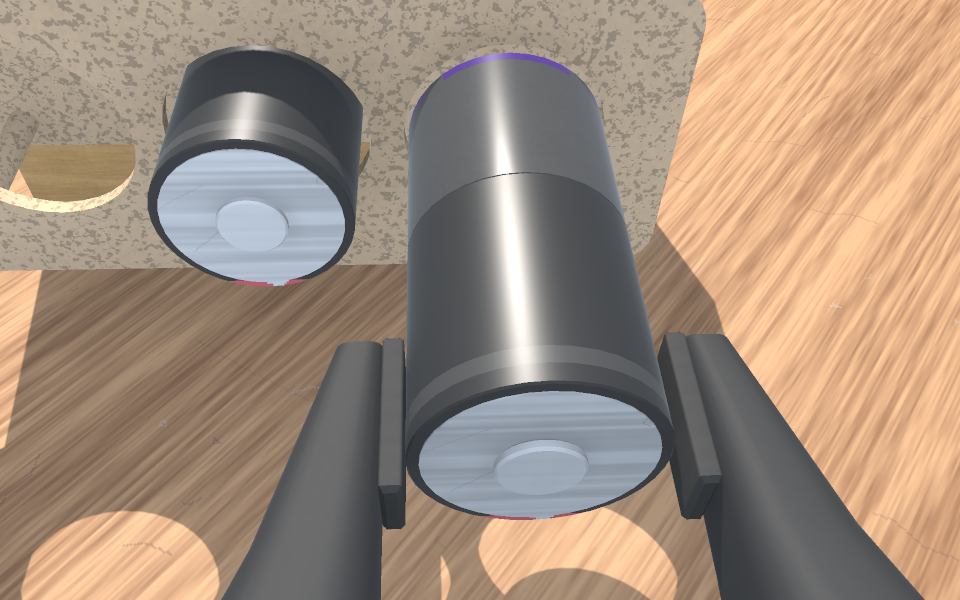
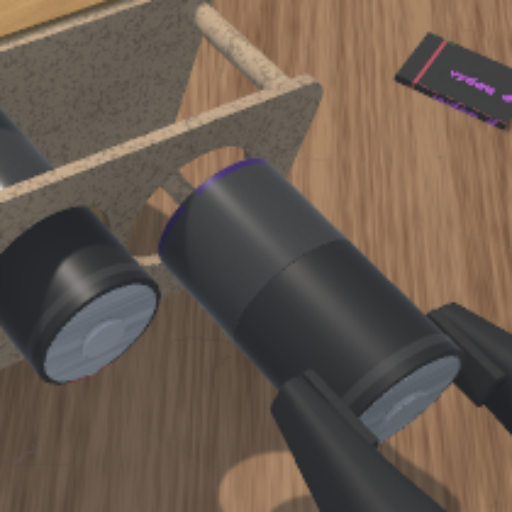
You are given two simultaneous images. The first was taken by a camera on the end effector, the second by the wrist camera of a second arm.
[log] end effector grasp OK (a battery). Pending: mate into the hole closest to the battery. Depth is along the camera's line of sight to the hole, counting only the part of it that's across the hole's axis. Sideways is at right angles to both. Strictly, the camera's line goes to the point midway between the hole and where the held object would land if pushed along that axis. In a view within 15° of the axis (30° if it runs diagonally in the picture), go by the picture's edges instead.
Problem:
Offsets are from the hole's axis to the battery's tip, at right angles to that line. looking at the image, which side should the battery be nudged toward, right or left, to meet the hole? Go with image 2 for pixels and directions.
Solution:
left

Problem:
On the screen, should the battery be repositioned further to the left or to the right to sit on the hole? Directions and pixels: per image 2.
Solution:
It should be repositioned further to the left.

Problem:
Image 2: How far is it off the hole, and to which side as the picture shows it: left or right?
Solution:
2.6 mm to the right

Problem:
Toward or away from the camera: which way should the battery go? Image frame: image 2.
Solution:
Away from the camera
